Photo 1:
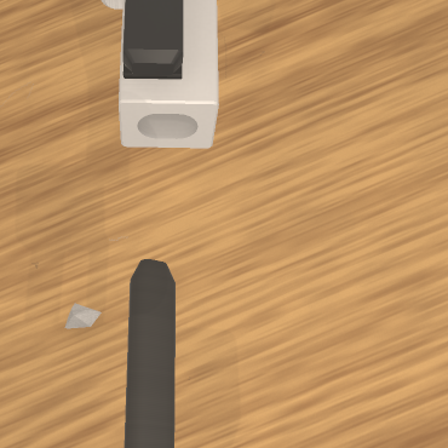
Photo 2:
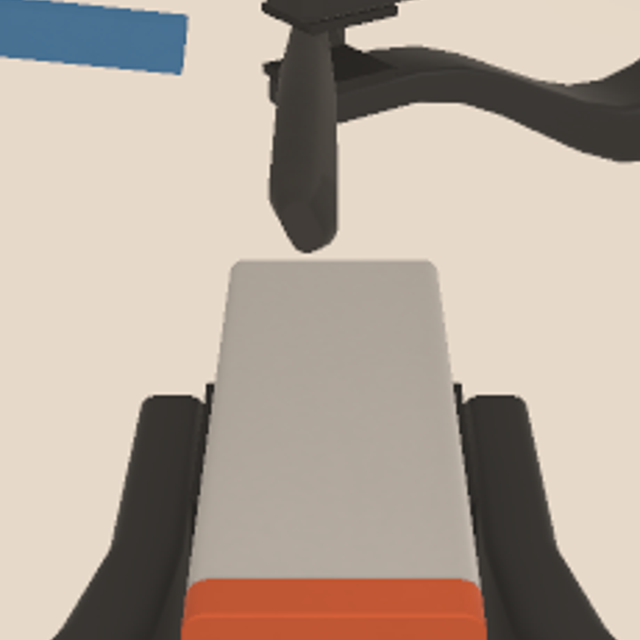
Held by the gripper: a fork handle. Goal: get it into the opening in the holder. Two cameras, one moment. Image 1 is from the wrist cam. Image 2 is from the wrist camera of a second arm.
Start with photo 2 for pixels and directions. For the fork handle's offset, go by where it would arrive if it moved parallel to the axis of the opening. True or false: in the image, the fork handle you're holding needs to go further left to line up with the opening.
False
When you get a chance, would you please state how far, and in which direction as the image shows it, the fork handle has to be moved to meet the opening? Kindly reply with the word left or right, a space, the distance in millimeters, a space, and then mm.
right 3.0 mm
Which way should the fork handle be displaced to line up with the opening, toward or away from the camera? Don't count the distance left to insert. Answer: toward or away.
toward
